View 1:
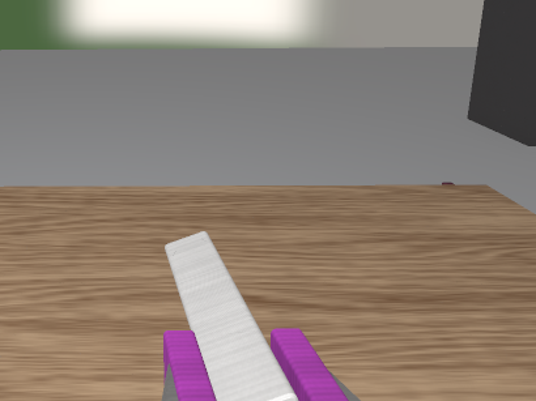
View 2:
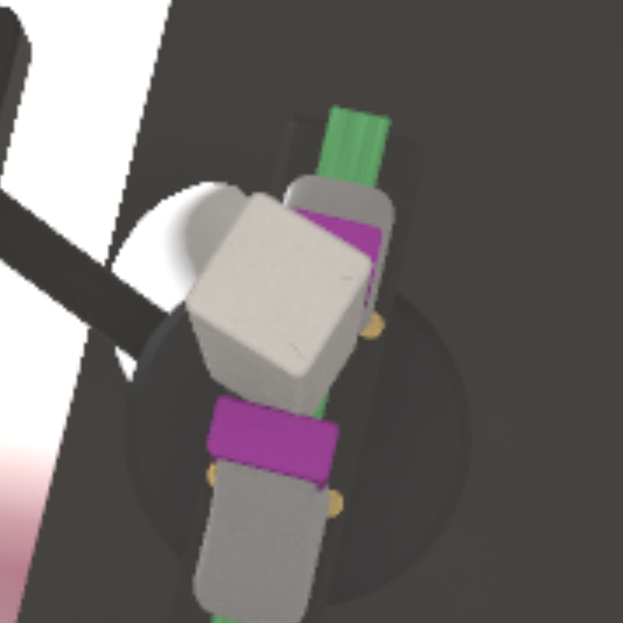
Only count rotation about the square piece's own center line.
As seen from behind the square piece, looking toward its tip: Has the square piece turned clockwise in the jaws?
no
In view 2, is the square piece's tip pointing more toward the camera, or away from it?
toward
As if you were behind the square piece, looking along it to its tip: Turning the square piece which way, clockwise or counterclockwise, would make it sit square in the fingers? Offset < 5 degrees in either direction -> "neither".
clockwise
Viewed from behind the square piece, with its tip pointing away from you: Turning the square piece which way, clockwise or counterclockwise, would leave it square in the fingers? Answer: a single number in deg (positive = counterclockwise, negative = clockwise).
-19
